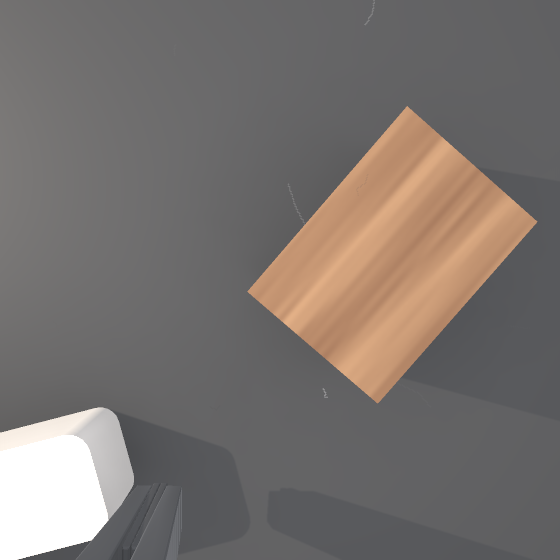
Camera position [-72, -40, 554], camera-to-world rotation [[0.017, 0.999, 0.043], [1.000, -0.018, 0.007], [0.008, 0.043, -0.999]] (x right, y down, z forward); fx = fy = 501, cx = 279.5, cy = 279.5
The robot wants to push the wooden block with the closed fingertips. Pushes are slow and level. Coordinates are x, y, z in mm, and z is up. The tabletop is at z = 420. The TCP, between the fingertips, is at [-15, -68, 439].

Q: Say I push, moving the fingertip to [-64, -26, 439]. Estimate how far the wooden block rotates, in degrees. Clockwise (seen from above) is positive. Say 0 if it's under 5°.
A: 0

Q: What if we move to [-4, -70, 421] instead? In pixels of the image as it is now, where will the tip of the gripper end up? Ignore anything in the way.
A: [169, 511]

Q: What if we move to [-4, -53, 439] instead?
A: [225, 550]

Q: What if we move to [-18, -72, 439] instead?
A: [142, 495]
